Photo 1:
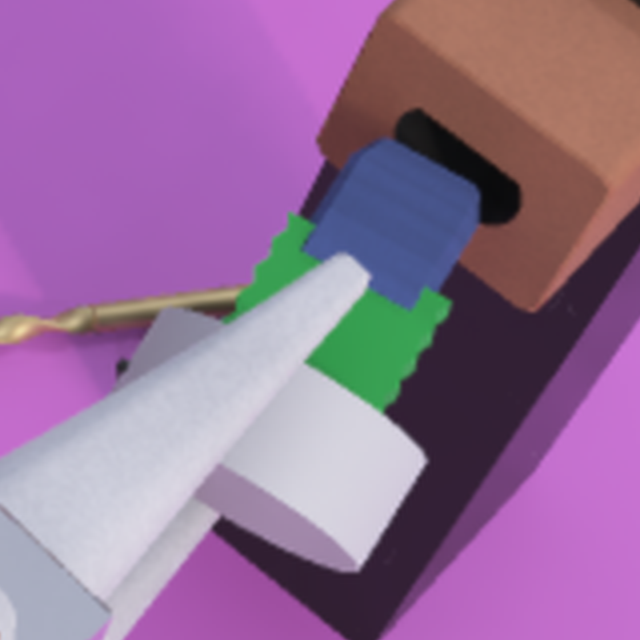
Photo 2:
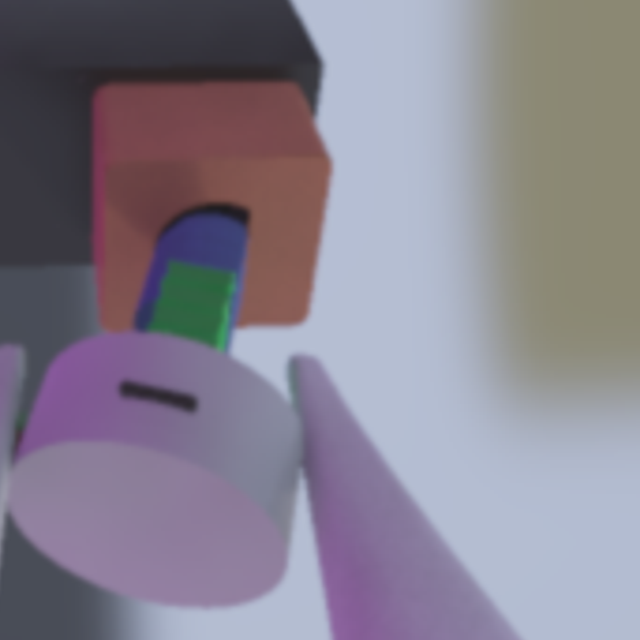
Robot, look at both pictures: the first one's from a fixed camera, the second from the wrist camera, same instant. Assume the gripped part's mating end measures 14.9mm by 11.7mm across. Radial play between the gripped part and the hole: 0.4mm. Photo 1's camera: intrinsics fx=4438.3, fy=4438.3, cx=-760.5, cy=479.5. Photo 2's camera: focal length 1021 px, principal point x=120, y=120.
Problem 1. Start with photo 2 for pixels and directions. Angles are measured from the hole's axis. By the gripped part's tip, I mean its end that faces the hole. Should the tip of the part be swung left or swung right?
It should be swung left.

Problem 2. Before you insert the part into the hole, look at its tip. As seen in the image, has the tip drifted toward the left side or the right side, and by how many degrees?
The right side, 20.7 degrees

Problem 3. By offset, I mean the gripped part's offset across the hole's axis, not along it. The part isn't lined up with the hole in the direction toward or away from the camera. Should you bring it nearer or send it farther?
Farther

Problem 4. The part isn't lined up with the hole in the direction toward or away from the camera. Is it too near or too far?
Too near

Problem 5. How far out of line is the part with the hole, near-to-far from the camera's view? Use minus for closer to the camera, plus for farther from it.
-2.1 mm

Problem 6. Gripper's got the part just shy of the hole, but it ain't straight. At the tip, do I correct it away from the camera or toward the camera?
Away
